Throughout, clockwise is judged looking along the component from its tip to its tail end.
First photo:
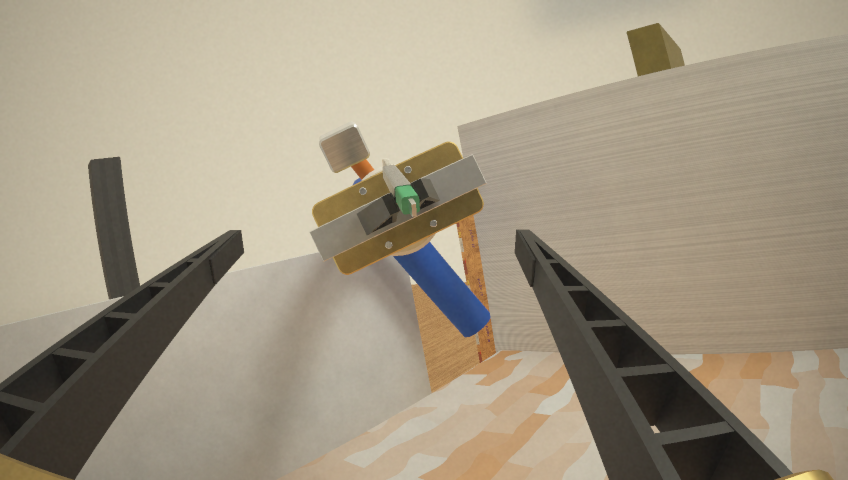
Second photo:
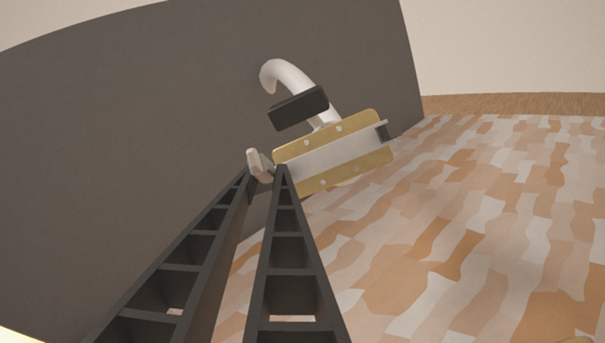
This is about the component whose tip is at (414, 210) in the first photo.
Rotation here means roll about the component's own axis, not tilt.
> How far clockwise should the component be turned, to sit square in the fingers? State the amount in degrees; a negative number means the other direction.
-18
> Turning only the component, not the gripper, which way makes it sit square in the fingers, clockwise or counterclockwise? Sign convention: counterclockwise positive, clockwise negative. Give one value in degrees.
18
